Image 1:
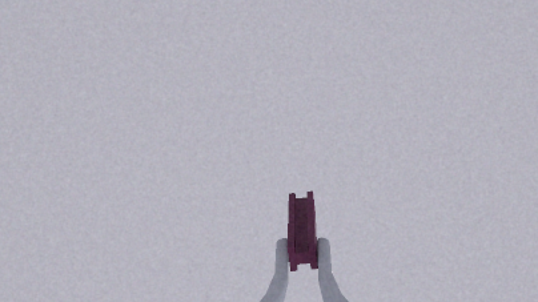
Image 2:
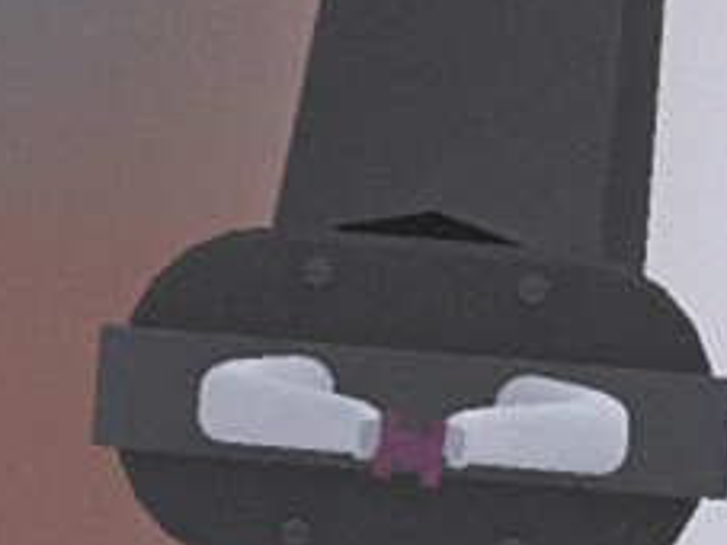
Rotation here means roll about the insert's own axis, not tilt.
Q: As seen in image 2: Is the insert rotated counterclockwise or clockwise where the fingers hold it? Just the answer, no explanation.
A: clockwise

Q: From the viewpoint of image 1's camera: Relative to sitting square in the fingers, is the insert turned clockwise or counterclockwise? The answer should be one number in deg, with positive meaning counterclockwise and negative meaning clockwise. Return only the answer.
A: +6

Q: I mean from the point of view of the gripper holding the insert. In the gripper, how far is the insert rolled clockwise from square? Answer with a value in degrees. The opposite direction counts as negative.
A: -6
